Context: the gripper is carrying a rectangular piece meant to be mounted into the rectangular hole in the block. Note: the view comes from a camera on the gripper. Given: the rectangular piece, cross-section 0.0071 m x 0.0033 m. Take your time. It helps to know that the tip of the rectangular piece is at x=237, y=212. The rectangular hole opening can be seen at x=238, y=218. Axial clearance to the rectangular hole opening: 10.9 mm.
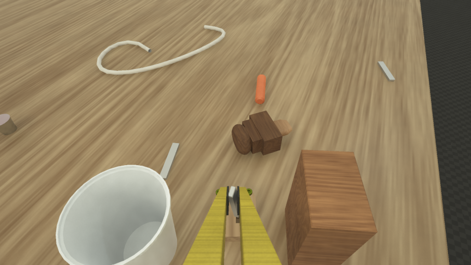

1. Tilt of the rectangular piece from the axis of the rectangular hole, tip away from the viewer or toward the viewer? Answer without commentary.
away
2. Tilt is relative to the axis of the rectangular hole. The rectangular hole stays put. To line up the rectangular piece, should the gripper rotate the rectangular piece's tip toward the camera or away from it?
Rotate the tip 6.5° toward the camera.
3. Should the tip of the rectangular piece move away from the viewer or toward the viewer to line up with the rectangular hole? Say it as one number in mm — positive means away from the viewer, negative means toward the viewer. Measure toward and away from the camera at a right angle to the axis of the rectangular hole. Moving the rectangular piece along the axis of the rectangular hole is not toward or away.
0
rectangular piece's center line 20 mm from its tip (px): x=235, y=203
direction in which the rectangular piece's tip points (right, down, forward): [0.10, 0.57, 0.82]
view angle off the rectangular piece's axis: 17.4 degrees
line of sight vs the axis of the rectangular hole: 22.2 degrees
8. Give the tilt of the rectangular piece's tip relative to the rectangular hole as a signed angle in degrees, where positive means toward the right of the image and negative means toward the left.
+4.0°
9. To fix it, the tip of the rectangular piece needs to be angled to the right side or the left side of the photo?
It needs to be angled to the left side.
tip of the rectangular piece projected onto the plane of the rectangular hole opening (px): x=238, y=218
